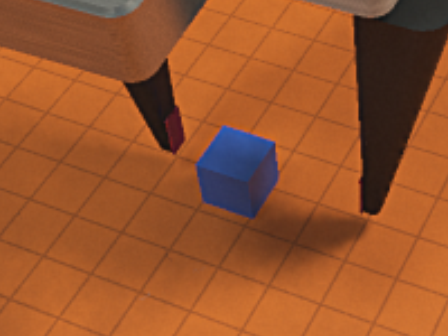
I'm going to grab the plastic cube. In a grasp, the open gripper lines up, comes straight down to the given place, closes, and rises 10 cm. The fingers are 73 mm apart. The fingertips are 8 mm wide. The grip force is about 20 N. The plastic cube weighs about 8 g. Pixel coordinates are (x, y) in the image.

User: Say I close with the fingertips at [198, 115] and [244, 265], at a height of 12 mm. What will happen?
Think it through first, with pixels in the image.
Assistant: Way in: clear.
The fingers overlap it by 8 mm from their tips.
They meet a corner or a slope.
That's too steep for friction to hold.
Answer: It slips out as the fingers close.
